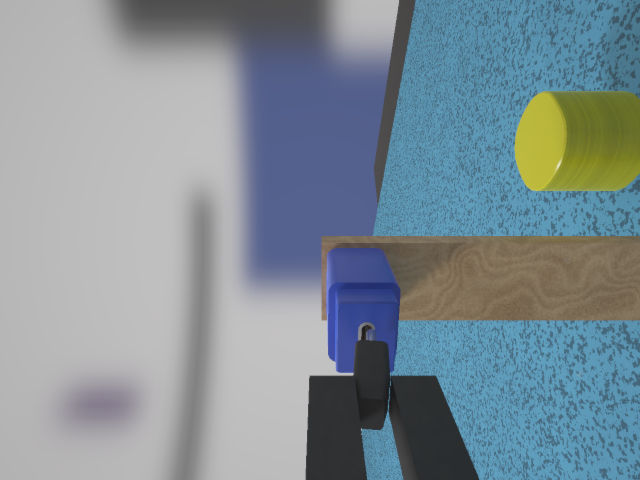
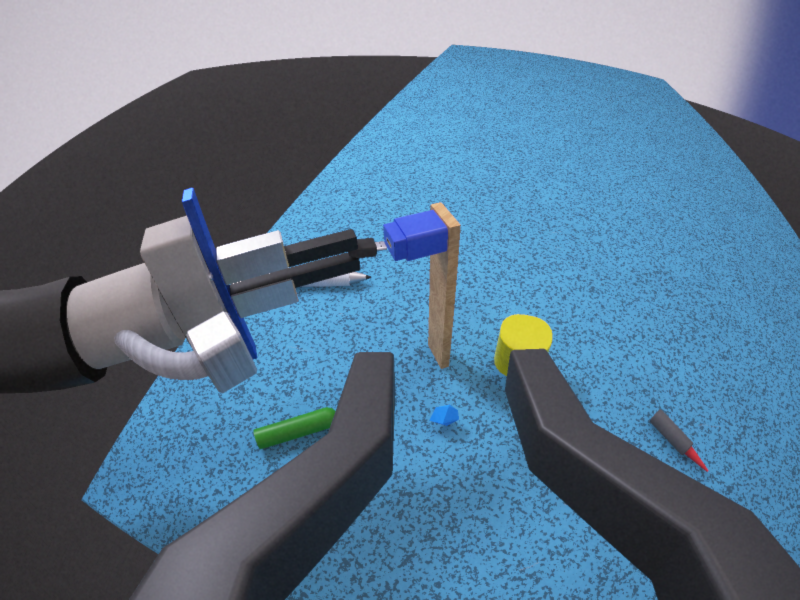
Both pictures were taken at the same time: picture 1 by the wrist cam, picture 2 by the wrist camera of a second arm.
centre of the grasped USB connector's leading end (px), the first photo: (371, 341)
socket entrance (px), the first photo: (366, 339)
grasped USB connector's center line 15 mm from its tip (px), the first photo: (370, 382)
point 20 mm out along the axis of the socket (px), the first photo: (376, 389)
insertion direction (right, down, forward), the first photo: [0.00, -0.32, 0.95]
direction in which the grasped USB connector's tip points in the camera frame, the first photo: [0.12, -0.39, 0.91]
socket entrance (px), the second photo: (389, 242)
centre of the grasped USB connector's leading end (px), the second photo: (385, 245)
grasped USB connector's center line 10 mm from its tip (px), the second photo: (370, 247)
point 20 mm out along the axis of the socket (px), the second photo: (359, 250)
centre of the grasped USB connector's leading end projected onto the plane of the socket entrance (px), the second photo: (389, 244)
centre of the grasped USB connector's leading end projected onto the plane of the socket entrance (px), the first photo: (369, 335)
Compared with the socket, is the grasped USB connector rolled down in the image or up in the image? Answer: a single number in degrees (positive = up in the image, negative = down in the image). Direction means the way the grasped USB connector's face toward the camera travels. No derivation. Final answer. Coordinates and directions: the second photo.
0
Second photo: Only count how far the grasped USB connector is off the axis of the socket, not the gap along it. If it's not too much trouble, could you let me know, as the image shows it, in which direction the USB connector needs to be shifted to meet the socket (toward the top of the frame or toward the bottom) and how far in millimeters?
Toward the top of the frame, 1 mm
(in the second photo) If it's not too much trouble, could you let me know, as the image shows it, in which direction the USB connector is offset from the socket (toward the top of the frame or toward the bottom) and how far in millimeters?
Toward the bottom of the frame, 1 mm
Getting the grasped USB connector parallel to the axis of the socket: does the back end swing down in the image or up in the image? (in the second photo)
down
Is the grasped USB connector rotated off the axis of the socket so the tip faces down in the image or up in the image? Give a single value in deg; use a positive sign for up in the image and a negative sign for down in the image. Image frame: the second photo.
-8
